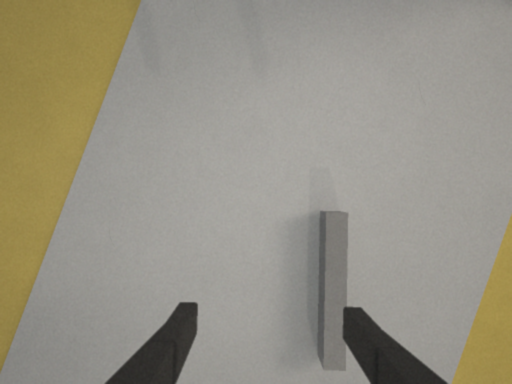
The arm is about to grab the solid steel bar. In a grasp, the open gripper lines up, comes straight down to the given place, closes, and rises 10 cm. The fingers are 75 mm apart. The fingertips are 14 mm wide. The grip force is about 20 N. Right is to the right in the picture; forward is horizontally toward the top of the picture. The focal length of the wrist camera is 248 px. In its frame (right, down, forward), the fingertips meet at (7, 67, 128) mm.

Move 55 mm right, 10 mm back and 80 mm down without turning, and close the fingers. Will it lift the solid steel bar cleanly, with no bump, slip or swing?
Yes
